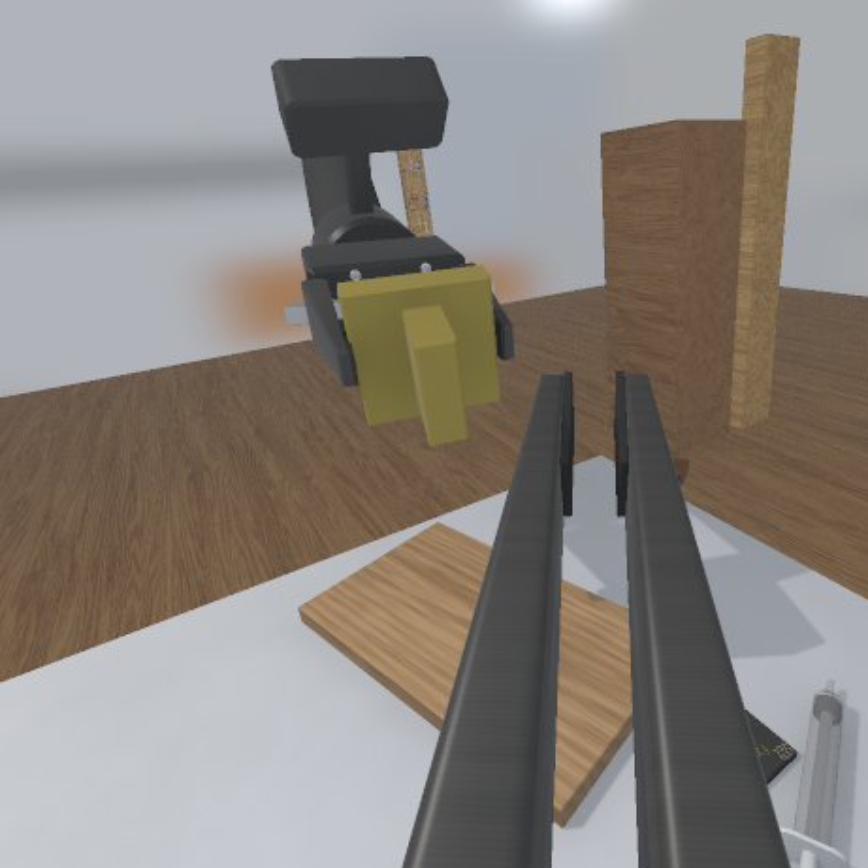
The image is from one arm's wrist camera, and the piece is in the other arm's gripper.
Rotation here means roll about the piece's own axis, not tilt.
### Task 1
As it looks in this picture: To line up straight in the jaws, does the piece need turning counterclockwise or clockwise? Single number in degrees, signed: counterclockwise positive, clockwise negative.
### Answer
-3
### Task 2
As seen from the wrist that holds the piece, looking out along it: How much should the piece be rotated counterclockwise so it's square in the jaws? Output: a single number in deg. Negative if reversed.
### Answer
3
